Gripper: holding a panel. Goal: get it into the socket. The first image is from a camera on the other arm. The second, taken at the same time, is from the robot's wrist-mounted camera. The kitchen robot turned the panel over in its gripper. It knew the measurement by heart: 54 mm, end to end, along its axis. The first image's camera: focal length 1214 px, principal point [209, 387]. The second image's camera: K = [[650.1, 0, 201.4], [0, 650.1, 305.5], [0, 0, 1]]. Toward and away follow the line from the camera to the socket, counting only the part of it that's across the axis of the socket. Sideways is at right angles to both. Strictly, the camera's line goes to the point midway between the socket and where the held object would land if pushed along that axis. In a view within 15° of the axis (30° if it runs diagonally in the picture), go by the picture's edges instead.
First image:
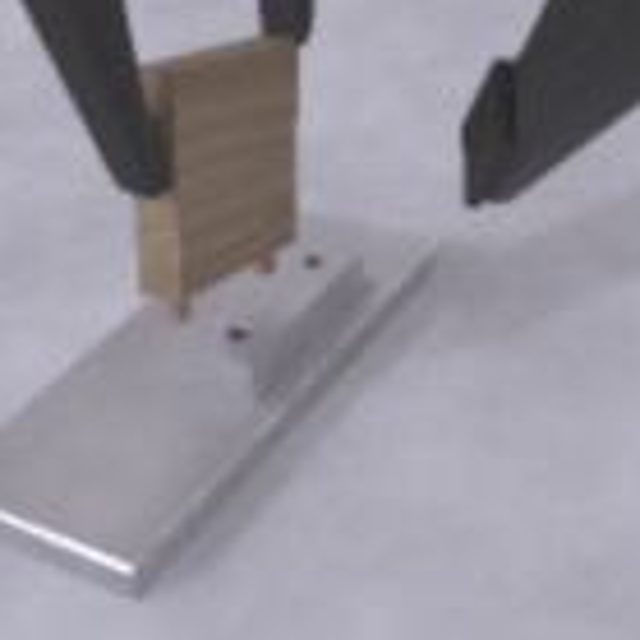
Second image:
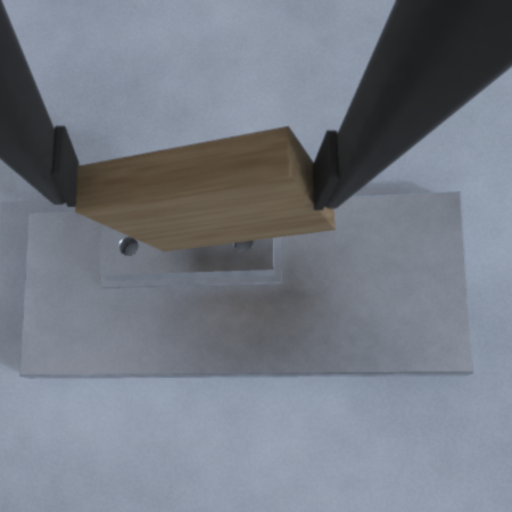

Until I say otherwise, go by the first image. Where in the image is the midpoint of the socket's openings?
[276, 296]

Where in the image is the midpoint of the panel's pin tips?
[223, 296]

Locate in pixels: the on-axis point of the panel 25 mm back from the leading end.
[221, 186]

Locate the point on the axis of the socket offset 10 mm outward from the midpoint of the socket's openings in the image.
[274, 260]

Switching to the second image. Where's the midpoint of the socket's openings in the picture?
[185, 244]

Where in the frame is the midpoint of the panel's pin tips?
[252, 228]

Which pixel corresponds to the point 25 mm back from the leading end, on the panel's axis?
[221, 205]

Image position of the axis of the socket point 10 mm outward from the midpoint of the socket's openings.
[178, 234]

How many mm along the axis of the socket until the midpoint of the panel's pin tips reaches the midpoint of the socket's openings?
12.7 mm

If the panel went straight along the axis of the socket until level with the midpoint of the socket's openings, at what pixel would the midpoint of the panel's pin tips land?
[255, 240]

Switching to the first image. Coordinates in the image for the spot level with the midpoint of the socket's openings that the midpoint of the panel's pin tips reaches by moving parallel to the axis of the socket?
[229, 342]

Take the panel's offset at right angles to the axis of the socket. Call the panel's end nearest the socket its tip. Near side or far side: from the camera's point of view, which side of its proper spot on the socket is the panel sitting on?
Near side

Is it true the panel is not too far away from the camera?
Yes

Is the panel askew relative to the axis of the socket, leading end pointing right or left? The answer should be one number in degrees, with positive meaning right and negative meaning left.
-4

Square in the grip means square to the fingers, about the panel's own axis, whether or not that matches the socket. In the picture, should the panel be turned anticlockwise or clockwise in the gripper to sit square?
clockwise

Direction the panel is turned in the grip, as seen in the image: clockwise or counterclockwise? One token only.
counterclockwise

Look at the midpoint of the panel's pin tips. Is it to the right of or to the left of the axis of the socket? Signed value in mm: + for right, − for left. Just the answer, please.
-12.4

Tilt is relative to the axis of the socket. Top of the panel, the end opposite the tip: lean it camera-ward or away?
Camera-ward

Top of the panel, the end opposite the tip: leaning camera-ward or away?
Away

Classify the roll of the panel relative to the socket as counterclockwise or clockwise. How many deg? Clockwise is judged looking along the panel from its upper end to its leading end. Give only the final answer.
2° counterclockwise
